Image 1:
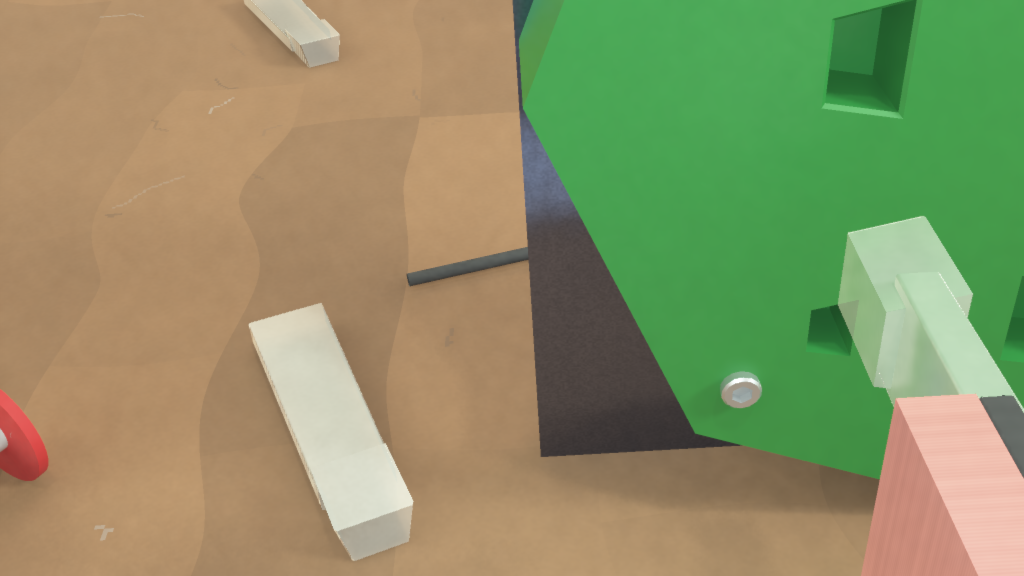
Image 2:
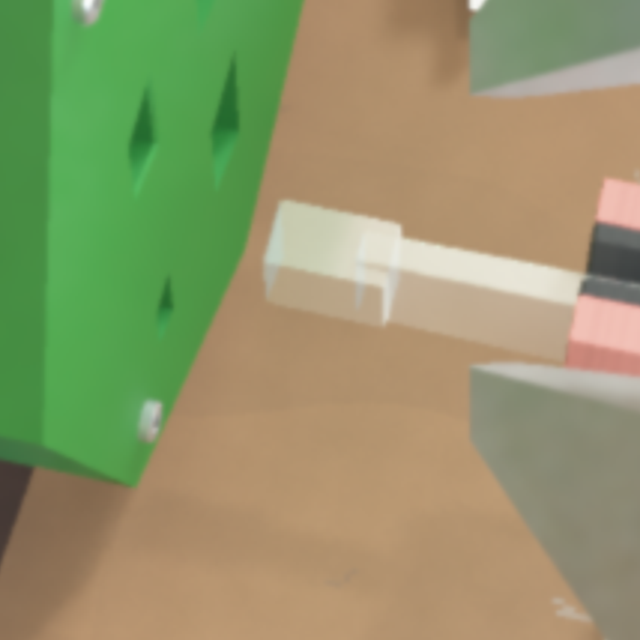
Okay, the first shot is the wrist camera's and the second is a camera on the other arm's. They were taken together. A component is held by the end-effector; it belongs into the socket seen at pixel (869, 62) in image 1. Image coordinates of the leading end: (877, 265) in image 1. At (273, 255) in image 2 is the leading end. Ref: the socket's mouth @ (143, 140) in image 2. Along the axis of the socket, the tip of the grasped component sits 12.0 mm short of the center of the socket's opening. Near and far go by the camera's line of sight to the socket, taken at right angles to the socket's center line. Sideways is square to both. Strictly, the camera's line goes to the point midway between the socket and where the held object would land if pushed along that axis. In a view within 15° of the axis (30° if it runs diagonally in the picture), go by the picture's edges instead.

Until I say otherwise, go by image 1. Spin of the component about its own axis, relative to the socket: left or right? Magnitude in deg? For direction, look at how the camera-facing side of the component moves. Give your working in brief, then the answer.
Across its leading end, its midline runs from (843, 267) to (912, 263)
Matched to the socket, that would run from (843, 267) to (912, 263)
So it's rolled about 0°
Answer: 0°

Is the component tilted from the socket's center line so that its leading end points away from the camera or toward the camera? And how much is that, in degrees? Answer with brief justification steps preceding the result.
Leading end at (877, 265)
10 mm back along its center line: (914, 336)
If it were straight, that would be at (915, 337)
The difference has a component of 1.3 px toward the camera
At about 9.62 px/mm, that's 1.3 / 9.62 = 0.1 mm
Its tail end leans asin(0.1 / 10) = 1° that way, so its leading end points away from the camera
Answer: 1° away

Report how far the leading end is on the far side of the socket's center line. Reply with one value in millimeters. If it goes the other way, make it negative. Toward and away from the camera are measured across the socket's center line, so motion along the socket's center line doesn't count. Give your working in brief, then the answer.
Image 1: leading end at (877, 265), socket at (869, 62)
Image 2: leading end at (273, 255), socket at (143, 140)
Let g be the gap along the axis, d the offset away from image 1's camera, and s the offset to the right in image 1
s ≈ -8.0 mm
In image 1 it looks 14.6 mm out along the axis: 0.5 g + 0.86 d + 0.07 s = 14.6
In image 2 it looks 14.0 mm out along the axis: 0.98 g + 0.22 d = 14.0
Solving: g = 11.9 mm, d = 10.7 mm
Answer: 10.7

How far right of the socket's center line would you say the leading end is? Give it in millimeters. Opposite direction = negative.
-8.0

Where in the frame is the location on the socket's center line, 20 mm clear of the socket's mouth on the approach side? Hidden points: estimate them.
(949, 175)

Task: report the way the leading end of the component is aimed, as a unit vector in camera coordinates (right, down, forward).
[-0.01, -0.58, 0.82]

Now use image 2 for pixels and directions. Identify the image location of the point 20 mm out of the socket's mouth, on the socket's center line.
(359, 184)

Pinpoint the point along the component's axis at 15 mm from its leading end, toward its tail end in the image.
(428, 288)

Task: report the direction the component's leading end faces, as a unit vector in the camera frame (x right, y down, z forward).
[-0.97, -0.20, 0.12]

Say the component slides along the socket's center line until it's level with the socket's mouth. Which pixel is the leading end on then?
(150, 229)

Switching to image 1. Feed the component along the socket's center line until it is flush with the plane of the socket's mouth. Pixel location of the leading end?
(840, 193)

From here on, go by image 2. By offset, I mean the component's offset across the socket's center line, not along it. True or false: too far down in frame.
True

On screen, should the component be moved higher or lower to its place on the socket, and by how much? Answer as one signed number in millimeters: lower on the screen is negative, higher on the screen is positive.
+7.9 mm

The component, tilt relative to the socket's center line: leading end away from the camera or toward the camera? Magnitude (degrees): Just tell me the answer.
1° away

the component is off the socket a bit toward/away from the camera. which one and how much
away, 10.7 mm

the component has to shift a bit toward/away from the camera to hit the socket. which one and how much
toward, 10.7 mm
